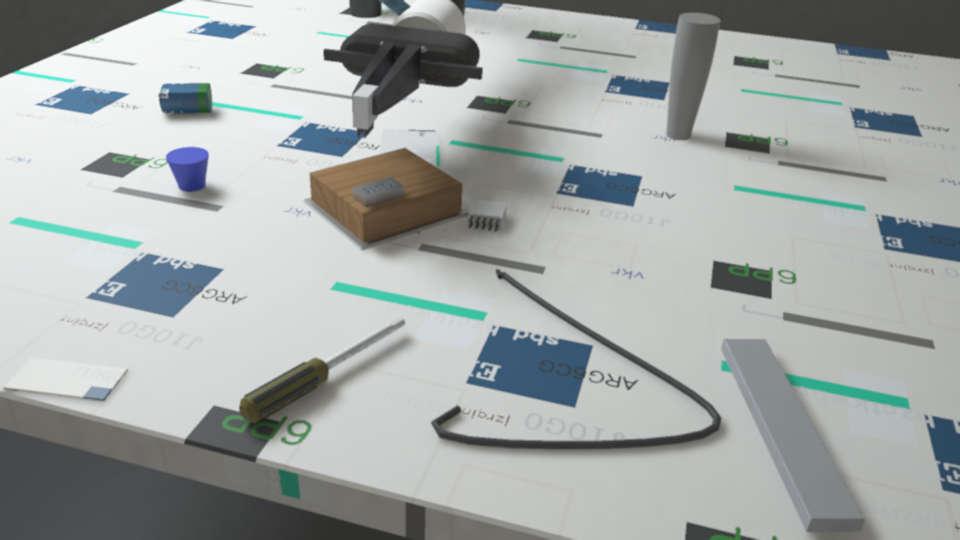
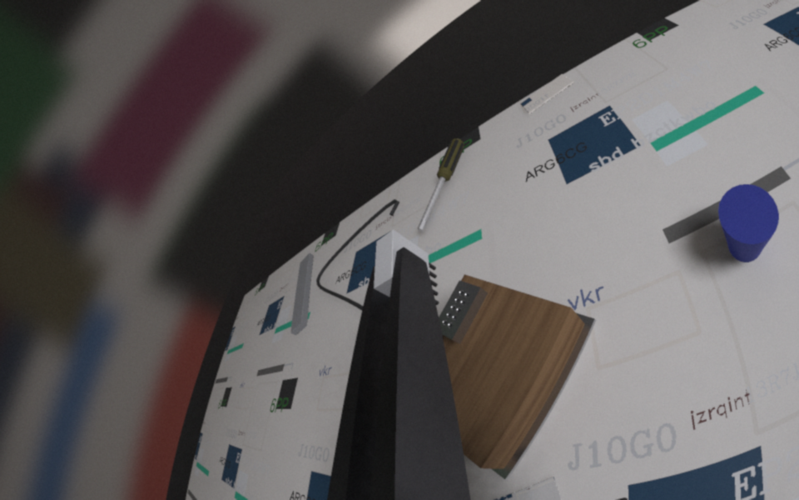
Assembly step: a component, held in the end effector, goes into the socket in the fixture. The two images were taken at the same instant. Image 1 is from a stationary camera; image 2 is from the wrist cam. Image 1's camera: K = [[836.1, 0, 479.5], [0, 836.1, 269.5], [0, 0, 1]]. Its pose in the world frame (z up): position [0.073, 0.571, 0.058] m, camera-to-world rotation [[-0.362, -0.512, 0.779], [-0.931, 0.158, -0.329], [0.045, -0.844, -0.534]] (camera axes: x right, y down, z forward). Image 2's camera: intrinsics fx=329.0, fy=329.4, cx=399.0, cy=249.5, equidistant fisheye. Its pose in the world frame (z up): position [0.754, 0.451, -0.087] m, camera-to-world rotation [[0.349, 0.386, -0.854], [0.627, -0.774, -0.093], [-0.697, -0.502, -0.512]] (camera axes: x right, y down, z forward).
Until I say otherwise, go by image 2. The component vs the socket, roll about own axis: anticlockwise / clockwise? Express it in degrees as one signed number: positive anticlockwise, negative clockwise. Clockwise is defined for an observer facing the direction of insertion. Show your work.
Across its leading end, its midline runs from (426, 290) to (437, 284)
Matched to the socket, that would run from (427, 285) to (436, 289)
So it's rolled about 42° anticlockwise
So: 42

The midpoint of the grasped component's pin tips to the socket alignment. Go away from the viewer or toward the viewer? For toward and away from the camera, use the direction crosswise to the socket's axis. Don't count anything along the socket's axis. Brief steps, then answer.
Image 2: leading end at (432, 287), socket at (455, 308)
Image 1: leading end at (365, 132), socket at (378, 187)
Let g be the gap along the axis, d the offset away from image 2's camera, and s the offset downward in image 2
s ≈ -2.3 mm
In image 2 it looks 15.4 mm out along the axis: 0.71 g + 0.7 d + 0.01 s = 15.4
In image 1 it looks 39.7 mm out along the axis: 0.89 g - 0.41 d + 0.18 s = 39.7
Solving: g = 37.6 mm, d = -16.1 mm
So: Away
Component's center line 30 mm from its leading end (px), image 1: (365, 93)
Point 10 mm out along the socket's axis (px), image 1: (378, 175)
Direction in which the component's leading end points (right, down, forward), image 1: [-0.07, 0.86, 0.50]
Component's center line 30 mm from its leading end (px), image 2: (386, 259)
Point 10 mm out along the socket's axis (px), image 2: (445, 301)
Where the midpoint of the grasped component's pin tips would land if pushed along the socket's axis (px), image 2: (474, 316)
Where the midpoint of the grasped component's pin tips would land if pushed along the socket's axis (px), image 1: (366, 179)

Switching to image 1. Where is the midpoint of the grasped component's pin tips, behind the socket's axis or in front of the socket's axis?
Behind
